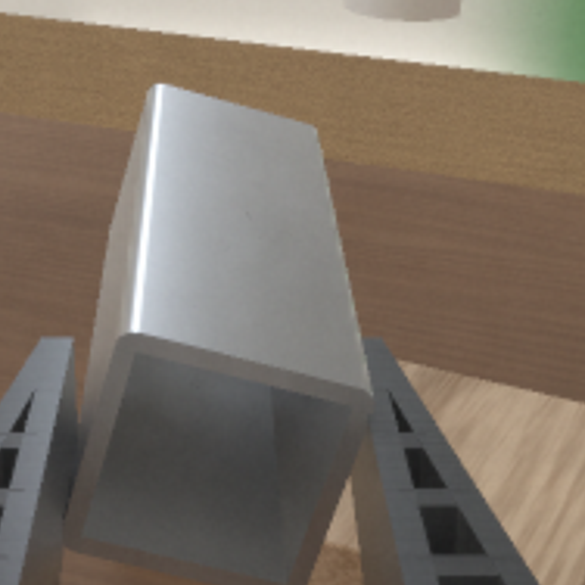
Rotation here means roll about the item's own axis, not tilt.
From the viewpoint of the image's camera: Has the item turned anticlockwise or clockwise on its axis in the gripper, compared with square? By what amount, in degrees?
Clockwise, 16 degrees
